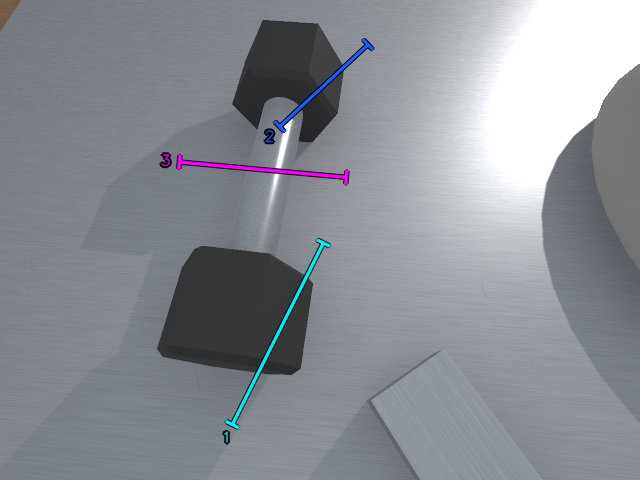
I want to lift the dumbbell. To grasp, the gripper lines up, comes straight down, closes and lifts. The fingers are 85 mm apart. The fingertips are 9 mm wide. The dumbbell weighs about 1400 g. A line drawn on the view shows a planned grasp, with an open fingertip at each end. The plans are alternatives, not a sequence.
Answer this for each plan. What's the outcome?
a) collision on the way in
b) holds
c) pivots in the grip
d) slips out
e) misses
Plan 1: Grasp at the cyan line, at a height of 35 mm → d
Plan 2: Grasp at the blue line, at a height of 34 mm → a
